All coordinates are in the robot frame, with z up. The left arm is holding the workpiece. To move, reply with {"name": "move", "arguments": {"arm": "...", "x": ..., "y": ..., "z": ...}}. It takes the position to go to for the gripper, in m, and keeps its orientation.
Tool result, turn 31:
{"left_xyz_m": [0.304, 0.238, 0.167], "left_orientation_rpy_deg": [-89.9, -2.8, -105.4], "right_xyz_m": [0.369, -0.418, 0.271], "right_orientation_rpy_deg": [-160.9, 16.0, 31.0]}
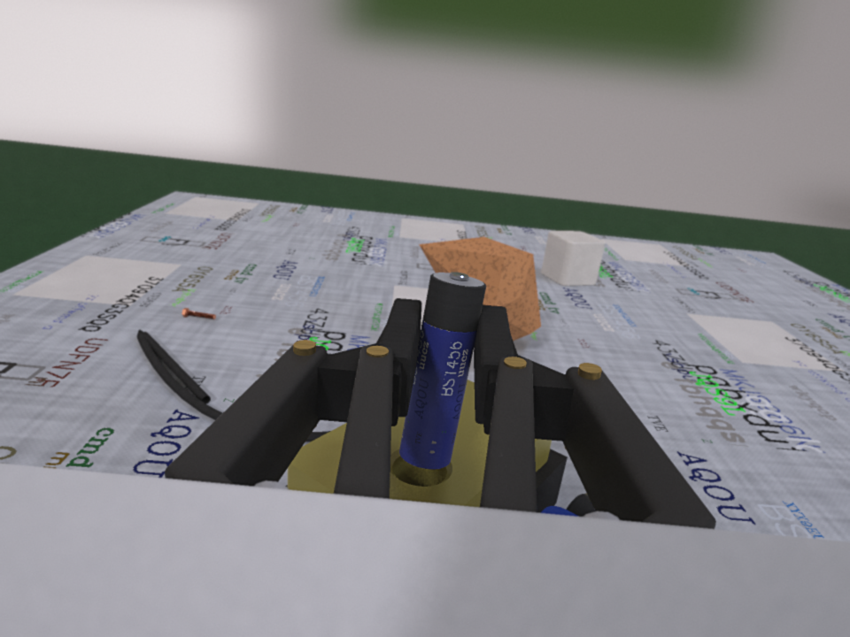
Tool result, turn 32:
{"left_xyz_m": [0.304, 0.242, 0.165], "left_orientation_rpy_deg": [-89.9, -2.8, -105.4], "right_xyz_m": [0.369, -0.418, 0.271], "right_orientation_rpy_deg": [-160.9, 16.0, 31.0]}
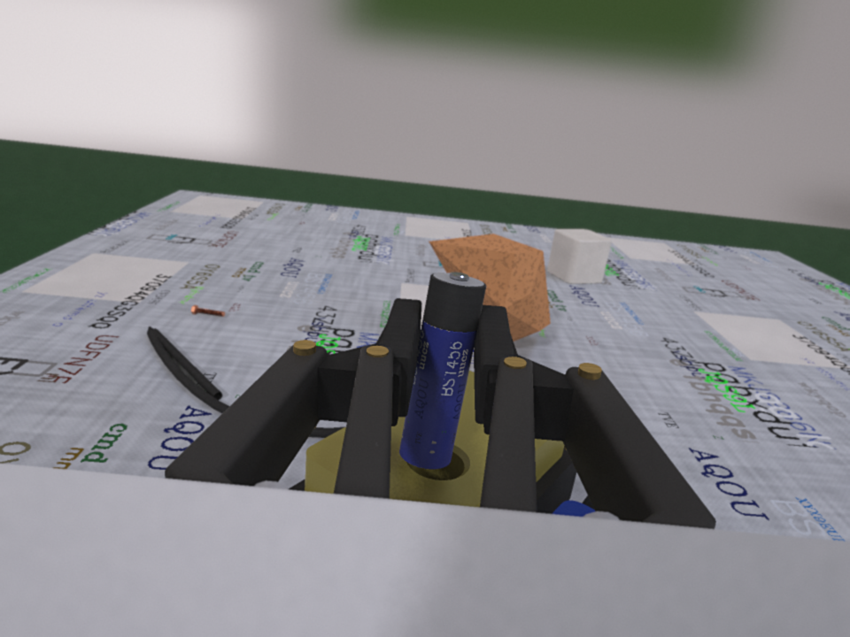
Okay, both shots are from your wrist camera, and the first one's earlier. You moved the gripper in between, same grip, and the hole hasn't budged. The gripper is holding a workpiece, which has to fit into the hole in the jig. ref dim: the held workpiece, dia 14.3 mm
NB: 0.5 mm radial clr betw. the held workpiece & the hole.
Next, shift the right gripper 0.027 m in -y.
{"name": "move", "arguments": {"arm": "right", "x": 0.369, "y": -0.445, "z": 0.271}}

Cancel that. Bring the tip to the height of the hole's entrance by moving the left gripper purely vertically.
{"name": "move", "arguments": {"arm": "left", "x": 0.304, "y": 0.242, "z": 0.163}}
